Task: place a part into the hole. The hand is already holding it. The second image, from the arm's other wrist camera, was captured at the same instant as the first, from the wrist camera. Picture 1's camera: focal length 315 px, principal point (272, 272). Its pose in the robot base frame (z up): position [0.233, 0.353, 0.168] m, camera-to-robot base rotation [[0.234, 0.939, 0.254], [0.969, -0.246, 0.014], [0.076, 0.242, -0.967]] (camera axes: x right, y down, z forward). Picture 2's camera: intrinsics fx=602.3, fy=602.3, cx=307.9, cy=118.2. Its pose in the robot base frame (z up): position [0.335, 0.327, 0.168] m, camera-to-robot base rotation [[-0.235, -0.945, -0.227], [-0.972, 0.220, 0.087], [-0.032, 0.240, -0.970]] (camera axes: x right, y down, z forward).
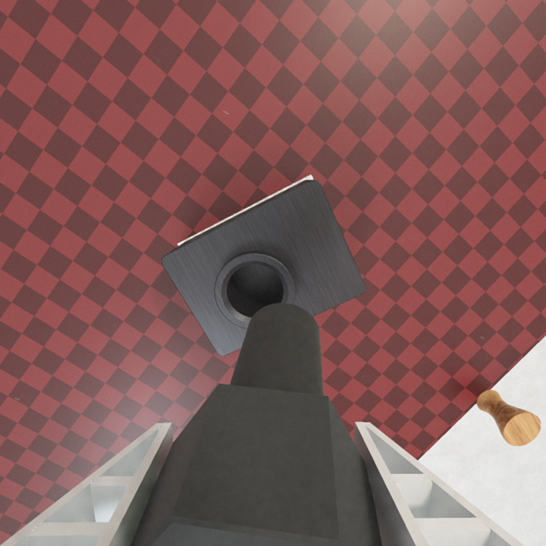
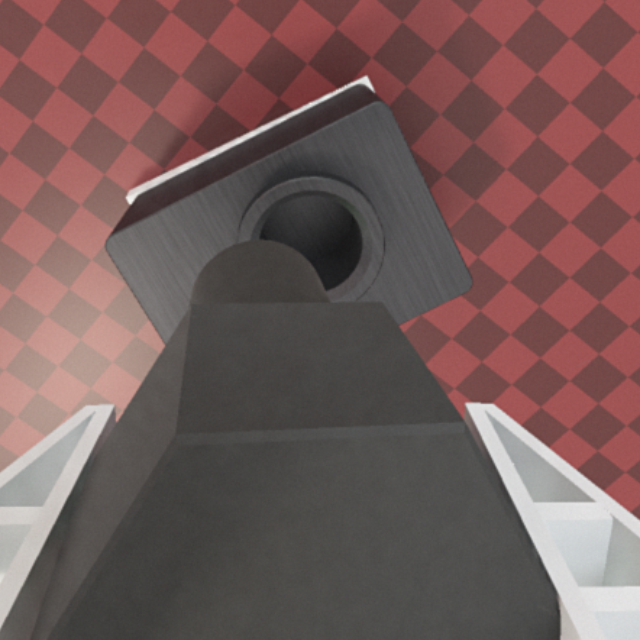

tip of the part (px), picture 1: (283, 334)
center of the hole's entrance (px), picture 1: (254, 293)
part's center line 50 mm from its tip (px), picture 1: (264, 485)
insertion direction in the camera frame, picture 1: [0.01, -0.29, 0.96]
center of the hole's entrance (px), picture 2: (311, 249)
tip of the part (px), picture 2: (257, 305)
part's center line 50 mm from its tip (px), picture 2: (288, 502)
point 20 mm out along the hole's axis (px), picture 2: (317, 289)
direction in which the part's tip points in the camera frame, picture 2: [-0.14, -0.08, 0.99]
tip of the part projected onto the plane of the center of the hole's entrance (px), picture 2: (261, 237)
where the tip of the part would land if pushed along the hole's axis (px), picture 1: (282, 300)

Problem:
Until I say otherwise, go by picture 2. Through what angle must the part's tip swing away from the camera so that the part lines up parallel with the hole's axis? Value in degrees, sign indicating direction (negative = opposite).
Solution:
-6

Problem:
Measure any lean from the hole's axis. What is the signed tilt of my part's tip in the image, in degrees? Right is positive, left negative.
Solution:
-5°

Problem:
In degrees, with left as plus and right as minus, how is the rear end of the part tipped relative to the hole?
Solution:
-5°

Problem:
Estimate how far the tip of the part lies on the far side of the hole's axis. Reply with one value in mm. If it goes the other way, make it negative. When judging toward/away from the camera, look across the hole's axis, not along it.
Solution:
-3.6

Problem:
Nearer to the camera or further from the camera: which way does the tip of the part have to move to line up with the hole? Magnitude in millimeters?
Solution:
further, 3.6 mm

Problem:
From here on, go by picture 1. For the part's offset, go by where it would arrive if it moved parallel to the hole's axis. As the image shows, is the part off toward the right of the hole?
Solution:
Yes

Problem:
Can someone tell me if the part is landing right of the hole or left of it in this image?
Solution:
It's landing right of it.
